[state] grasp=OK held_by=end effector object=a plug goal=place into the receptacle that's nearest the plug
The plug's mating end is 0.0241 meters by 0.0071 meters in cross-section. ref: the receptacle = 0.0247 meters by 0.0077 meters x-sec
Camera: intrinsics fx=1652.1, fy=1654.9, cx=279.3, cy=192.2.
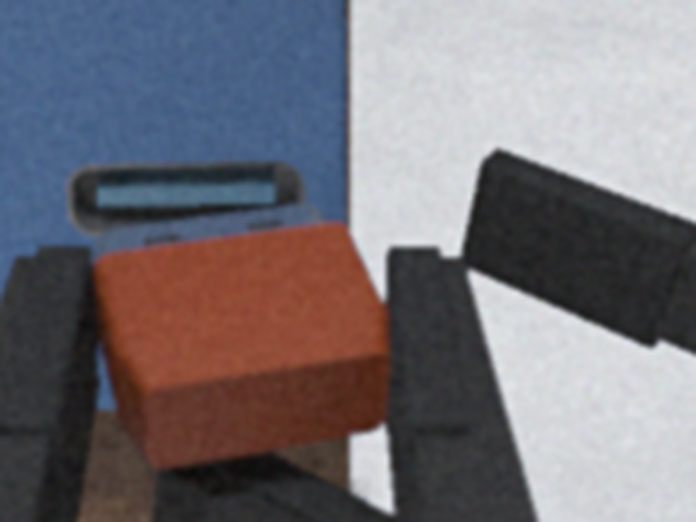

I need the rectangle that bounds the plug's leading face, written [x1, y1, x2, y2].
[92, 199, 321, 285]

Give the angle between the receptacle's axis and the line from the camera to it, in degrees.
28.4°

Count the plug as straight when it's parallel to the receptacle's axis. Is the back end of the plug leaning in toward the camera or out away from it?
away

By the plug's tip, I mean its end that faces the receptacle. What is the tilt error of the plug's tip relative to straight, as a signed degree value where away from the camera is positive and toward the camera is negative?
-6.3°

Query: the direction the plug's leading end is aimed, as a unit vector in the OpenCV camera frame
[-0.24, -0.57, 0.79]

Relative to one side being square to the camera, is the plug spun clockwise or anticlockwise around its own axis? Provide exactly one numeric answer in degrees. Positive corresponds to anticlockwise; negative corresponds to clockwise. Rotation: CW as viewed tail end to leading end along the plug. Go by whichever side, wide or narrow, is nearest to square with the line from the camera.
-15.0

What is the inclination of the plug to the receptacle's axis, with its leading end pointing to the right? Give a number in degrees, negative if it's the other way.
-14.9

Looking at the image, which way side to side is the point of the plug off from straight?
Left

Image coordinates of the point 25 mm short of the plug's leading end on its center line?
[266, 402]

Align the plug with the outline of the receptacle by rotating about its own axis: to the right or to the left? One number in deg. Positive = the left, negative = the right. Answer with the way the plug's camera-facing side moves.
1.2

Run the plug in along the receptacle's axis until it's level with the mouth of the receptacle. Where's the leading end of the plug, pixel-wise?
[212, 204]

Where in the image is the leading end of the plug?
[209, 242]

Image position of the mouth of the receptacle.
[185, 199]

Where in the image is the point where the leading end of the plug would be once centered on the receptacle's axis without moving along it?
[181, 236]

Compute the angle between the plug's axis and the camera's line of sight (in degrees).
38.9°

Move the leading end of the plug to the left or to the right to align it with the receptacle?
left

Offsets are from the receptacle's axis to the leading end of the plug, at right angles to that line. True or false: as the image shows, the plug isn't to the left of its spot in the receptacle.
True

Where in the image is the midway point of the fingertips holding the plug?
[240, 317]
